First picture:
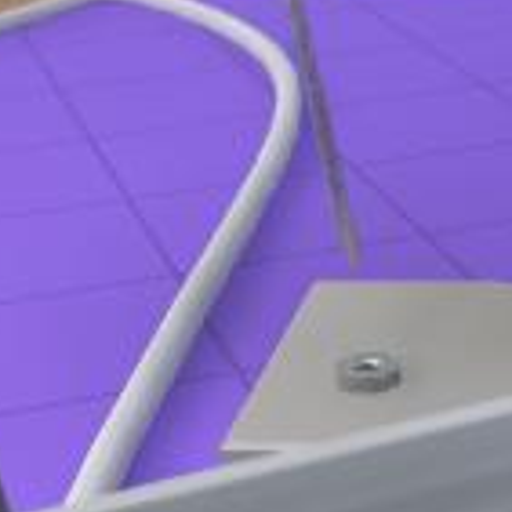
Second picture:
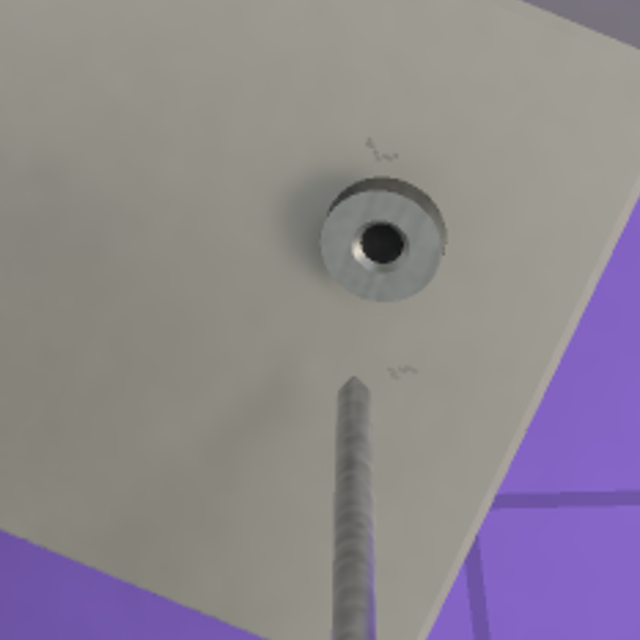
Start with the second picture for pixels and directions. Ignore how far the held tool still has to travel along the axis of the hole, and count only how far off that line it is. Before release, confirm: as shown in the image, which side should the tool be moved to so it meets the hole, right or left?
Left
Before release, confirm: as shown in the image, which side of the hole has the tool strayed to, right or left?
Right
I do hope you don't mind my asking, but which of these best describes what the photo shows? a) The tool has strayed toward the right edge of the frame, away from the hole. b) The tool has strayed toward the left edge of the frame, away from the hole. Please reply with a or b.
a
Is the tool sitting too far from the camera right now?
Yes
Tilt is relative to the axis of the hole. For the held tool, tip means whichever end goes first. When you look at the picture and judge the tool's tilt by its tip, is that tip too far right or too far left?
The tip is too far left.
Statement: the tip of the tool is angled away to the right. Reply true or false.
false
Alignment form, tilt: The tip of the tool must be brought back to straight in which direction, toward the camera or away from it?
The tip must be brought back 8.2° toward the camera.
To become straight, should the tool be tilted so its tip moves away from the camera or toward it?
It should be tilted so its tip moves toward the camera.
